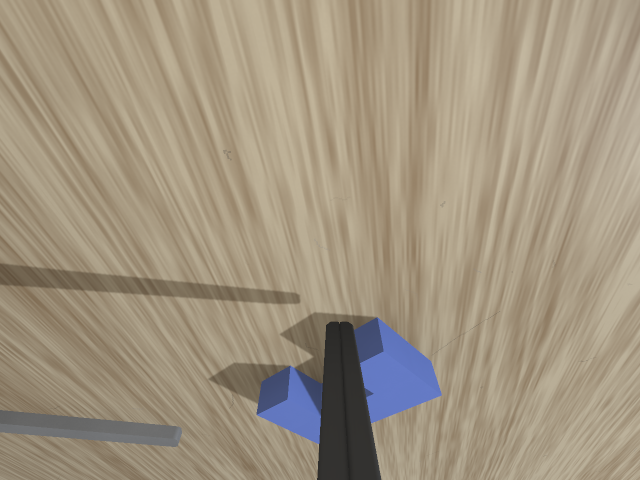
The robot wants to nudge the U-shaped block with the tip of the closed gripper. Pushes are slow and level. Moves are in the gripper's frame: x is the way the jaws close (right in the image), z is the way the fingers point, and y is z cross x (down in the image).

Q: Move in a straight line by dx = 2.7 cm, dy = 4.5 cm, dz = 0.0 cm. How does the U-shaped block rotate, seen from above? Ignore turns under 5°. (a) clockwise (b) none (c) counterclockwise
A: a
